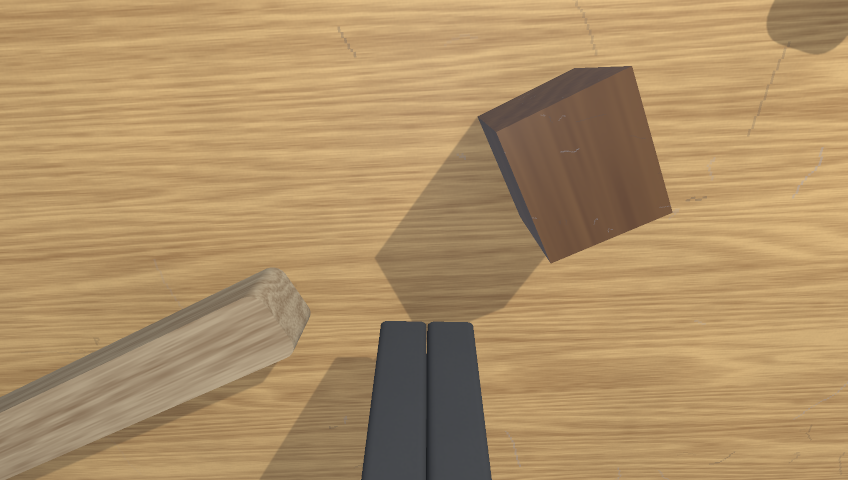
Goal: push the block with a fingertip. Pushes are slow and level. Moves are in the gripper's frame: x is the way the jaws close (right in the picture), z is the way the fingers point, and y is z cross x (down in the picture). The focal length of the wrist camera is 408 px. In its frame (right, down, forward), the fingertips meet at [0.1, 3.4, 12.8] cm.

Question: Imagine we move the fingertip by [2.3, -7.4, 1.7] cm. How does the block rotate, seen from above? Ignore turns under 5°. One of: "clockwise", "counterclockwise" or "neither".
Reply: clockwise
